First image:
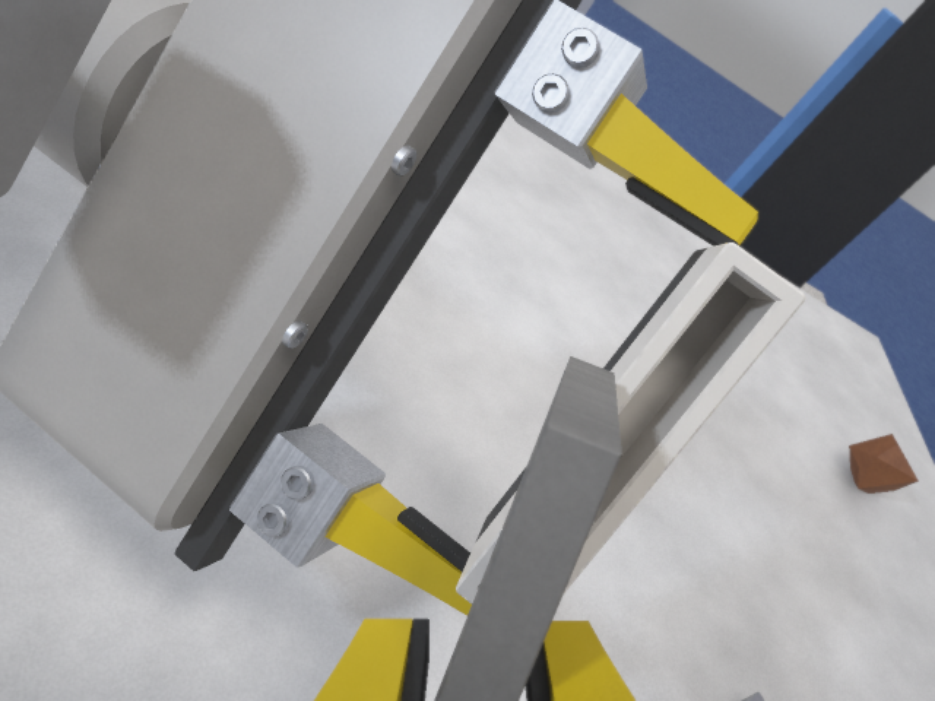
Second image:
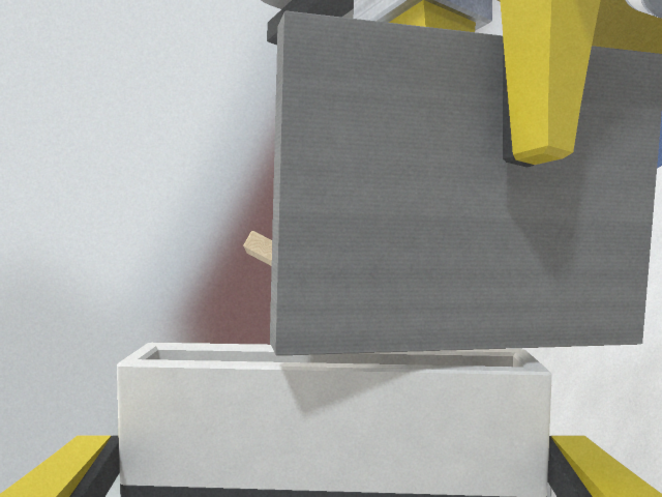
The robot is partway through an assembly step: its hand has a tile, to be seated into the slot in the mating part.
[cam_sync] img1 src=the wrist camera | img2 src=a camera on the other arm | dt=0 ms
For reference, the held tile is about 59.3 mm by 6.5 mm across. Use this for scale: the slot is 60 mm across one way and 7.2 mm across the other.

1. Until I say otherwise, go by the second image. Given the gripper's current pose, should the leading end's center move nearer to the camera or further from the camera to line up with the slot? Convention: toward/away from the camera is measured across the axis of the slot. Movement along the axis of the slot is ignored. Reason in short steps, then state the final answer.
The second image: leading end at (464, 344), slot at (332, 355)
The first image: leading end at (517, 550), slot at (621, 451)
Let g be the gap along the axis, d the offset away from the second image's camera, and s the offset to the right in the second image
s ≈ 20.7 mm
In the second image it looks 1.9 mm out along the axis: 0.96 g + 0.27 d - 0.03 s = 1.9
In the first image it looks 12.1 mm out along the axis: 0.22 g + 0.76 d + 0.61 s = 12.1
Solving: g = 3.1 mm, d = -1.6 mm
So: Further

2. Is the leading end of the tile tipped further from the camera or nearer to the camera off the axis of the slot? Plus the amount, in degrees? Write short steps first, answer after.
If it were straight, the tile would be seen about 76° from end-on
It's seen about 76° from end-on
Its back end leans 76 - 76 = 0°
So: 0°

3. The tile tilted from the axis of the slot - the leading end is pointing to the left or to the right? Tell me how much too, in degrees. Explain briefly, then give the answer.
Leading end at (464, 344)
30 mm back along its center line: (475, 147)
If it were straight, that would be at (469, 147)
The difference has a component of 5.5 px to the right
At about 6.83 px/mm, that's 5.5 / 6.83 = 0.8 mm
Its back end leans asin(0.8 / 30) = 2° that way, so its leading end points to the left
So: Left, 2°

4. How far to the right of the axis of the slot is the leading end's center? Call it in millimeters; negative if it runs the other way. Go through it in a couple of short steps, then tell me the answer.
Leading end at (464, 344), slot at (332, 355)
Gap along the axis ≈ 3.1 mm
Pushed straight in, it lands at (463, 364)
Its miss has a component of 131.5 px to the right
Scale that way ≈ 6.35 px/mm
Offset = 131.5 / 6.35 = 20.7 mm
So: 20.7

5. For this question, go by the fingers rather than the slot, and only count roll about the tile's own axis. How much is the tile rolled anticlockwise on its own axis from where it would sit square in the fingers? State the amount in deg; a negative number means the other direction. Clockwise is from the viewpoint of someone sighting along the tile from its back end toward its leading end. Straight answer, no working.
-20

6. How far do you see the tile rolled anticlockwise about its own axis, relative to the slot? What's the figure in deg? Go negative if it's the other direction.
16

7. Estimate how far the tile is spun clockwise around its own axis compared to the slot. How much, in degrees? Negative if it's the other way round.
-16
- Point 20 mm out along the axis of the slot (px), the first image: (627, 488)
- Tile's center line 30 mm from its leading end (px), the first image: (487, 652)
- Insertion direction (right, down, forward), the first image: [0.16, -0.10, 0.98]
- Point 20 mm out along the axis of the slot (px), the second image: (333, 232)
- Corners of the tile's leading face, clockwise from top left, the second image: (269, 344), (613, 334), (642, 344), (275, 356)
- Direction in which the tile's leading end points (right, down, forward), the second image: [-0.03, 1.00, 0.08]
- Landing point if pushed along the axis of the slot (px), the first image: (519, 543)
